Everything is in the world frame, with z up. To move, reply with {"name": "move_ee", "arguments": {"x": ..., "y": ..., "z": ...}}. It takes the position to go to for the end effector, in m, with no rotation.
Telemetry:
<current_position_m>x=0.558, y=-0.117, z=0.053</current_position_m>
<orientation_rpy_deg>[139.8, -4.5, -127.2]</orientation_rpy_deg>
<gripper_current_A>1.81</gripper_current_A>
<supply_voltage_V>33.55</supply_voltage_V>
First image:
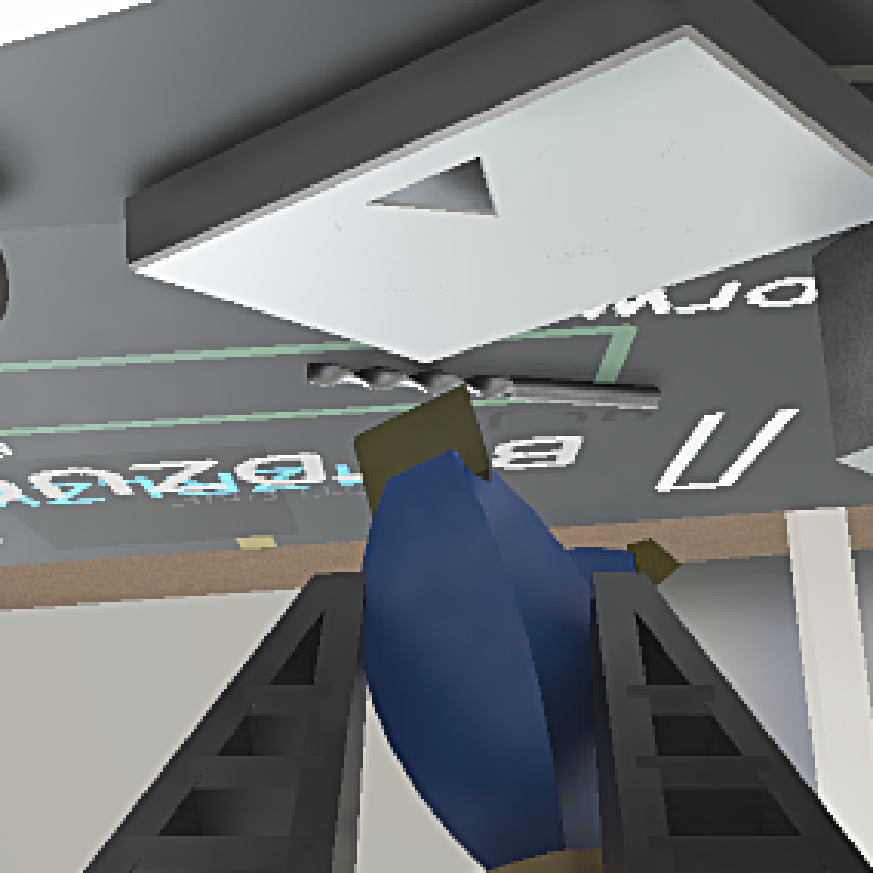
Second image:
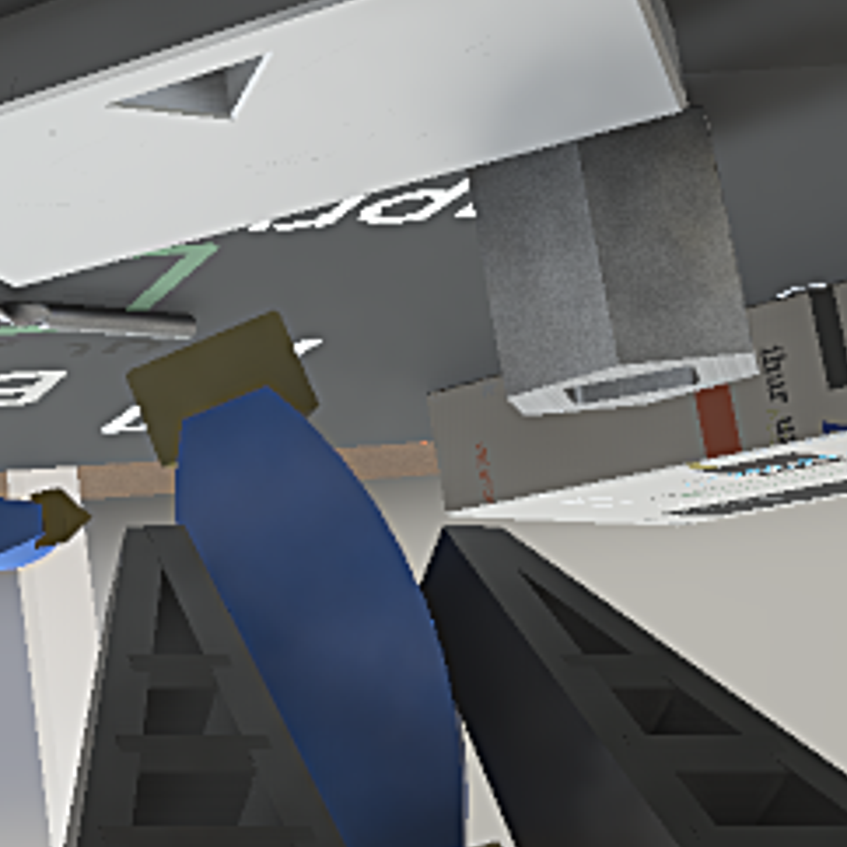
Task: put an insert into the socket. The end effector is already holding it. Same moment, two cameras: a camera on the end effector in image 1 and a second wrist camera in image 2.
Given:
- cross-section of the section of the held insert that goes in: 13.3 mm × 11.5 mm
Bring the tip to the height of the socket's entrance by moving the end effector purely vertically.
{"name": "move_ee", "arguments": {"x": 0.558, "y": -0.117, "z": 0.028}}
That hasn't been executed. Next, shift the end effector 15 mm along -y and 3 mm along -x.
{"name": "move_ee", "arguments": {"x": 0.555, "y": -0.132, "z": 0.053}}
